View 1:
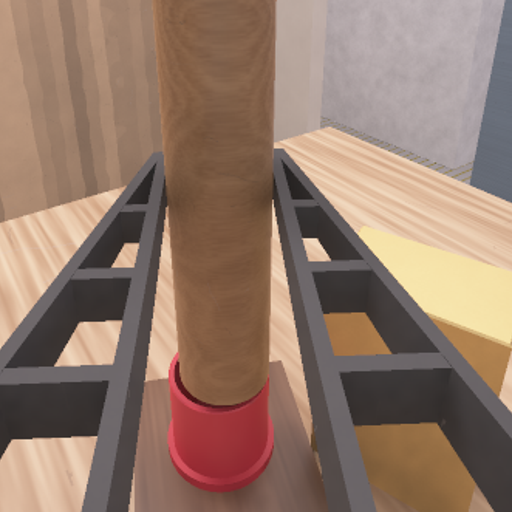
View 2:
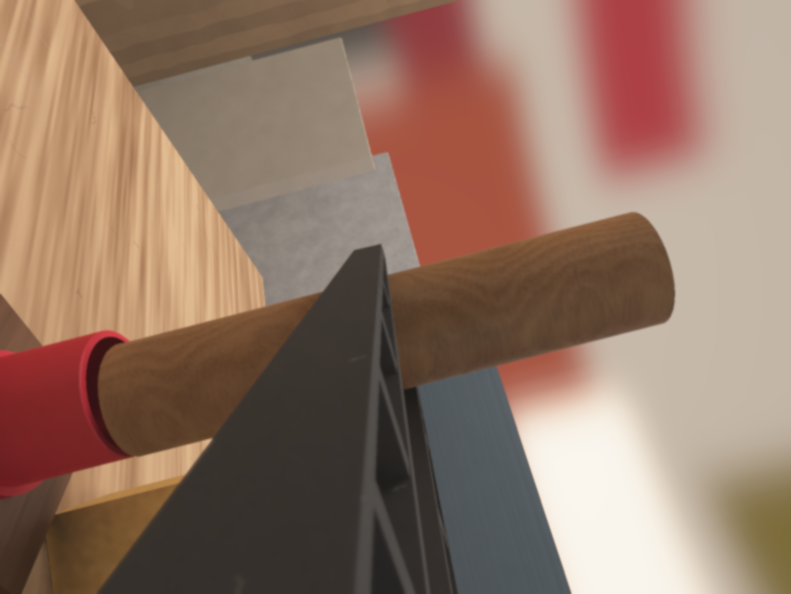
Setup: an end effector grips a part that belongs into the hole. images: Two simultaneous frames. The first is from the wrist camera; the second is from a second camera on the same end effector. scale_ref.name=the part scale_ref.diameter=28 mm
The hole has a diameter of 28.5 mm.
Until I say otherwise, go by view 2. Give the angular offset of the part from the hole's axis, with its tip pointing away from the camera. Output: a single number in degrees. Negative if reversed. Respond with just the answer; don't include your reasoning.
0
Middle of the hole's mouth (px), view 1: [218, 369]
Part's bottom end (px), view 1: [224, 366]
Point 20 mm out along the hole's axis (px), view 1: [217, 320]
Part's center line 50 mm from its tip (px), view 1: [220, 231]
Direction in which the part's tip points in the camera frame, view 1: [0.02, 0.92, 0.40]
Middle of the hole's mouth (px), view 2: [122, 392]
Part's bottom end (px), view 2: [132, 399]
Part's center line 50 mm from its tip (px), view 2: [329, 348]
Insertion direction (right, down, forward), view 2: [-0.97, 0.25, 0.02]
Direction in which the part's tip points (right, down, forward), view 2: [-0.97, 0.25, 0.02]
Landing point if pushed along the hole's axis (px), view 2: [123, 401]
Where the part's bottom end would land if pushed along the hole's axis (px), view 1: [224, 372]
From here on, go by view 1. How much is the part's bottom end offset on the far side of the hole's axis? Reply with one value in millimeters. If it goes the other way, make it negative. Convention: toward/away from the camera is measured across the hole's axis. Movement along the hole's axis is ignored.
-1.4
